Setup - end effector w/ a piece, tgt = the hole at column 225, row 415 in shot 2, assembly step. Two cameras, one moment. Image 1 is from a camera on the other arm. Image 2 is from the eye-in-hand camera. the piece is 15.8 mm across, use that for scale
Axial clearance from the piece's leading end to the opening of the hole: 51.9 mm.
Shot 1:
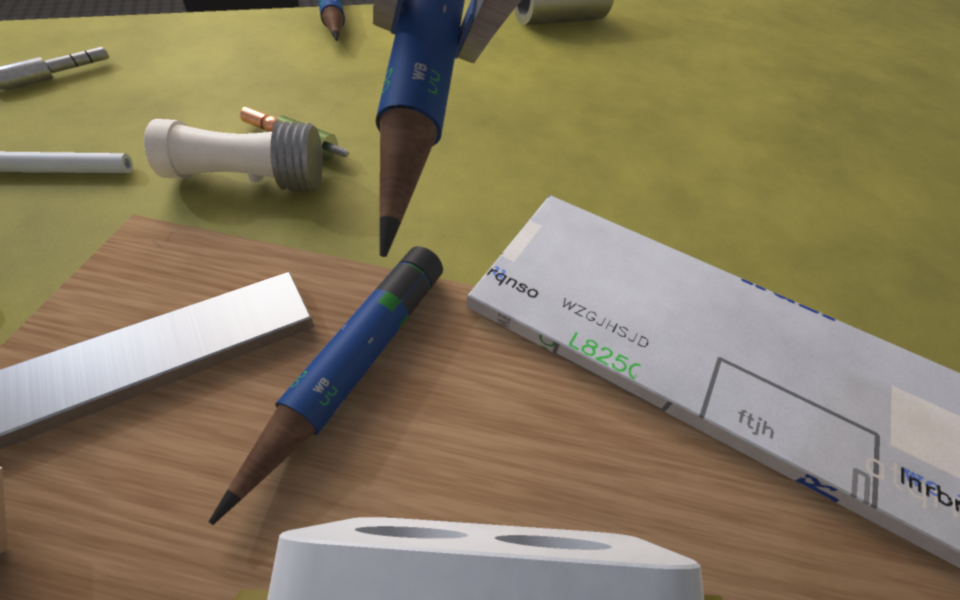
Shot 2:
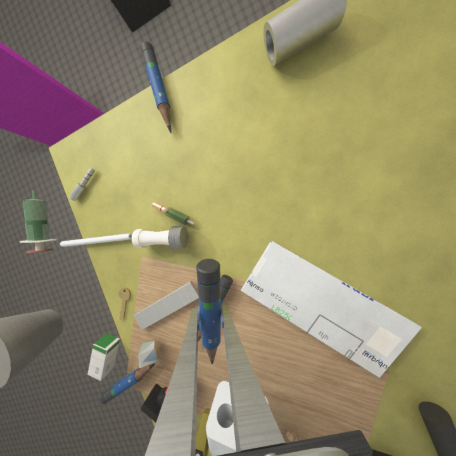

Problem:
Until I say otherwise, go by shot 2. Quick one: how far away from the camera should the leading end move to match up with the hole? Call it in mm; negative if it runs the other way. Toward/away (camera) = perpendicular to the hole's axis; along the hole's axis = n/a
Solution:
-15.9

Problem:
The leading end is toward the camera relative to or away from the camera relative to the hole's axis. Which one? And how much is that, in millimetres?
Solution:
away, 15.9 mm

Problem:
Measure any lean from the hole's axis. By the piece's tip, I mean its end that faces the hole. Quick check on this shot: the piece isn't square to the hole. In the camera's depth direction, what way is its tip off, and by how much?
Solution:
Away from the camera, 3°

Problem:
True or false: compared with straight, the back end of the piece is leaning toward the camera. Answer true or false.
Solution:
true
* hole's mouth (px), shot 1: (412, 531)
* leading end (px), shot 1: (383, 255)
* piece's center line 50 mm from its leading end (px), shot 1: (419, 73)
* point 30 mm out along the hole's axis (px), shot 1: (430, 341)
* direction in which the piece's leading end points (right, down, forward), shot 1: [-0.12, 0.94, -0.33]
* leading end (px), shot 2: (212, 363)
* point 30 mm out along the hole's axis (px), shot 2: (224, 396)
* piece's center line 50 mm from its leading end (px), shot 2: (210, 326)
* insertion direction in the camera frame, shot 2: [0.04, 0.93, 0.36]
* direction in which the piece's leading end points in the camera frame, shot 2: [-0.01, 0.91, 0.41]
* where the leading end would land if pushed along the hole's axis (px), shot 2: (215, 395)
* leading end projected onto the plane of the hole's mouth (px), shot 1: (344, 520)

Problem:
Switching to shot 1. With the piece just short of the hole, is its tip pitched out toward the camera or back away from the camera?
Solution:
Back away from the camera

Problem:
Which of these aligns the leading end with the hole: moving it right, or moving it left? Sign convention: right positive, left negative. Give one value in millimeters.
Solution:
11.0

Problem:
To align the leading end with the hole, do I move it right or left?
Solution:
right
